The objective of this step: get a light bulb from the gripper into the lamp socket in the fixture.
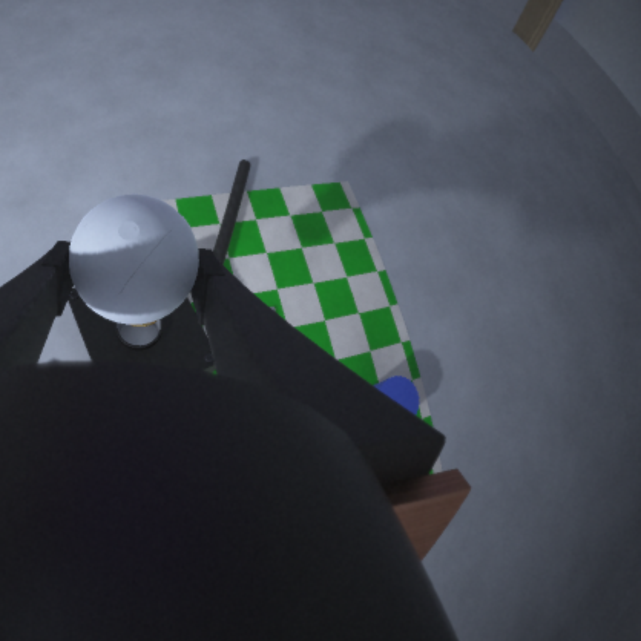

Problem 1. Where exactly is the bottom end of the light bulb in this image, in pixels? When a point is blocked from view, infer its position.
(141, 302)
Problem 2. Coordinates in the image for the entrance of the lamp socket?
(138, 324)
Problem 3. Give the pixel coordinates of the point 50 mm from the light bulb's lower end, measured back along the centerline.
(134, 265)
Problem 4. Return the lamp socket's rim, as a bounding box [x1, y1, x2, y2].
[117, 304, 160, 345]
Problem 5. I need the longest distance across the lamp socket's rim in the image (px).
43 px
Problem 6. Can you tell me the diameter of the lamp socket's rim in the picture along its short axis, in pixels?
40 px
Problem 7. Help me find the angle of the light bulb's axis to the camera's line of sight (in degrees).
17°
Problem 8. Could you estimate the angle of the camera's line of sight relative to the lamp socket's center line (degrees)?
19°
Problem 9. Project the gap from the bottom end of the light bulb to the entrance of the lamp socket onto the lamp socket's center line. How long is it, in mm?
Unclear from this far: roughly 50 to 78 mm. A closer look would settle it.
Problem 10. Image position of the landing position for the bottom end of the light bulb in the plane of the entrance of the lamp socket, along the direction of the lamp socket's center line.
(140, 338)
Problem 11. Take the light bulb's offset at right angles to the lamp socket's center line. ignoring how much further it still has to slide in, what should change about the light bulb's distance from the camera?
make it farther
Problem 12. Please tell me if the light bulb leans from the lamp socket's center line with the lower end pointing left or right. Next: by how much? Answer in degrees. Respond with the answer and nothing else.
Right, 3°
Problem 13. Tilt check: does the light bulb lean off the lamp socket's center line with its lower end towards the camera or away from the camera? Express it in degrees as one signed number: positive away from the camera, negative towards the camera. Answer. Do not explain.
5
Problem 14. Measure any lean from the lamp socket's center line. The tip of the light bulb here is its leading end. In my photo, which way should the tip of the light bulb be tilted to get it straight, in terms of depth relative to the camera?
Toward the camera
